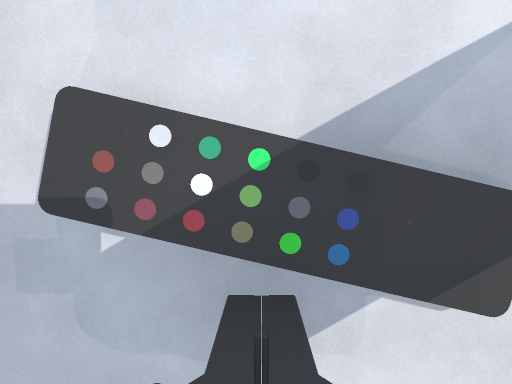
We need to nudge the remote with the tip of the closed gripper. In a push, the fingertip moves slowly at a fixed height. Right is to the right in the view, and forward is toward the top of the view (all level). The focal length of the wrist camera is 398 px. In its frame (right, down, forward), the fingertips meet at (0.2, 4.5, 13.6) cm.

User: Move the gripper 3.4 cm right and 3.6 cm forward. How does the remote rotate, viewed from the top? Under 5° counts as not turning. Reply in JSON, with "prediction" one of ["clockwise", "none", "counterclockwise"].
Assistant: {"prediction": "counterclockwise"}

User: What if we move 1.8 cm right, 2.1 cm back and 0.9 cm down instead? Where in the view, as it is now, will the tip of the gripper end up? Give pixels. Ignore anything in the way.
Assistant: (309, 366)

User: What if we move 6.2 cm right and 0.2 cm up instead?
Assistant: (445, 327)

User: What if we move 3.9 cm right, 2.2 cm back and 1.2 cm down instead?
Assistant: (364, 367)
